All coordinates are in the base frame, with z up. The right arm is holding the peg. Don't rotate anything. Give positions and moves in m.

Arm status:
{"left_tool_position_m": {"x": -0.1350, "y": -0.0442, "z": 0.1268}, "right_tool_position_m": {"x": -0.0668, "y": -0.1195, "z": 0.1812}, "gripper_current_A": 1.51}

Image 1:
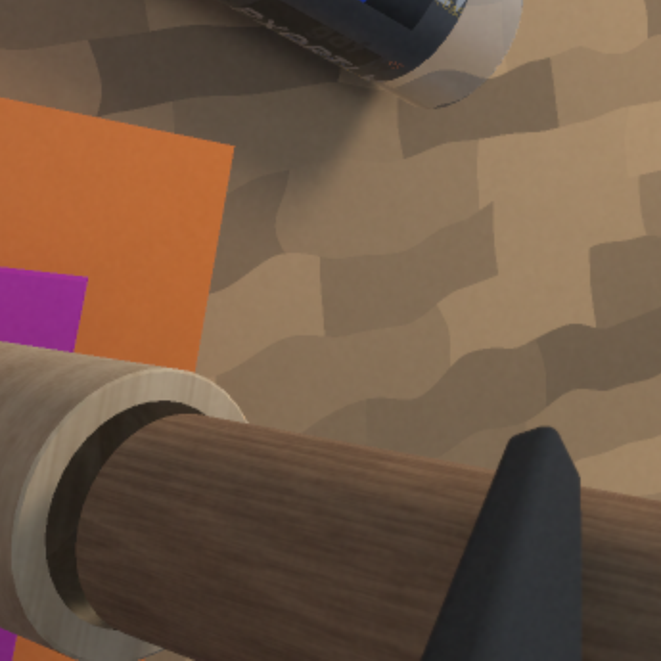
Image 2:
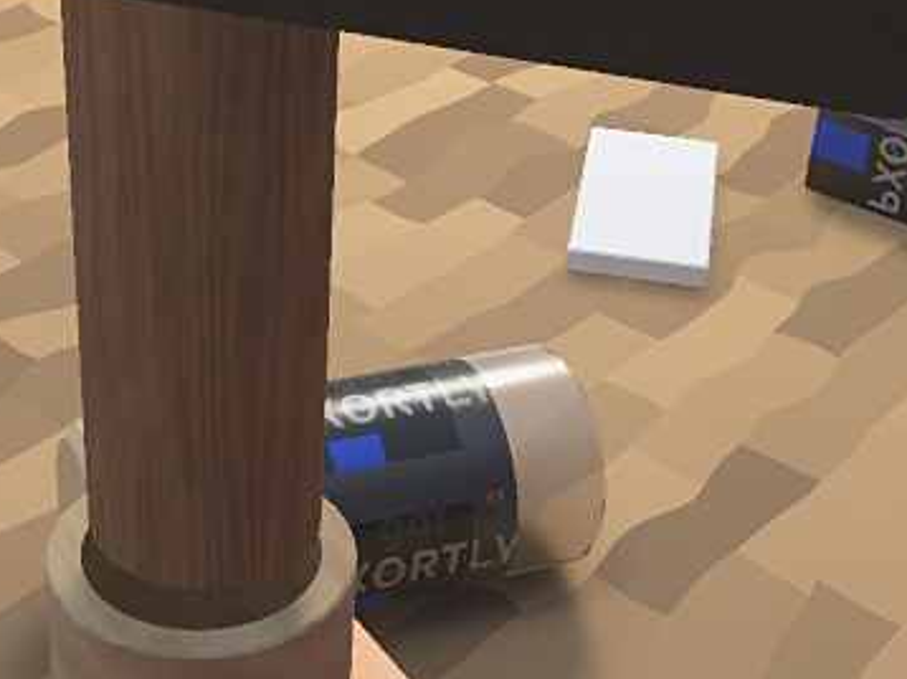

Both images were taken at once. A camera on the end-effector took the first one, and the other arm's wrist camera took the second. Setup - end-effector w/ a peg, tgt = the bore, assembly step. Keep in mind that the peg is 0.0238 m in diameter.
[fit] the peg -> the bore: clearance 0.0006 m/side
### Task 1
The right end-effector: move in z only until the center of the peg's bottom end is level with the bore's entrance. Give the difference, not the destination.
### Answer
{"x": 0.0000, "y": 0.0000, "z": -0.0050}
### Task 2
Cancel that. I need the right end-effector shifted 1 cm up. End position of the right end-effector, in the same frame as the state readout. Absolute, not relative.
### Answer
{"x": -0.0668, "y": -0.1195, "z": 0.1912}
